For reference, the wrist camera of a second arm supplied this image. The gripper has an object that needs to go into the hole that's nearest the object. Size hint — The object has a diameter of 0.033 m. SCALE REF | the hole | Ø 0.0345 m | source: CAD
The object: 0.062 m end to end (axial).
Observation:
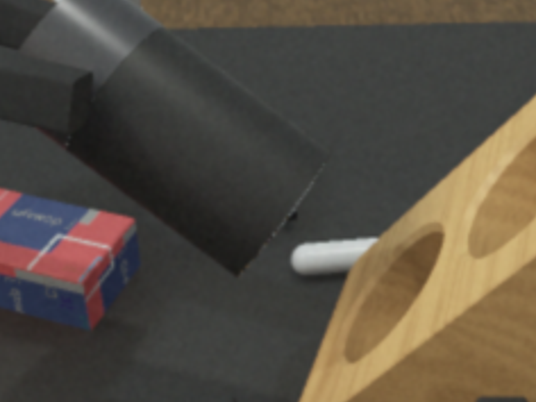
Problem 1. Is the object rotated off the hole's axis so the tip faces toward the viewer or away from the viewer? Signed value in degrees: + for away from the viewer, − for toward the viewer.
-6
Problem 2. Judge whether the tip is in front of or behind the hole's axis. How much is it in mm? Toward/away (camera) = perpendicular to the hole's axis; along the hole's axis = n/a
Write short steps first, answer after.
Tip at (284, 214), hole at (388, 291)
Gap along the axis ≈ 28.4 mm
Pushed straight in, it lands at (388, 292)
Its miss has a component of 0.1 px away from the viewer
Scale that way ≈ 1.32 px/mm
Offset = 0.1 / 1.32 = 0.1 mm
Answer: behind, 0.1 mm
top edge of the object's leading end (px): (331, 153)
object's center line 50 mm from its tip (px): (94, 72)
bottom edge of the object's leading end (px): (237, 277)
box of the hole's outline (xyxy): [339, 227, 439, 359]
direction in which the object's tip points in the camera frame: [0.80, 0.60, 0.05]
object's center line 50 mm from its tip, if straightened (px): (91, 69)
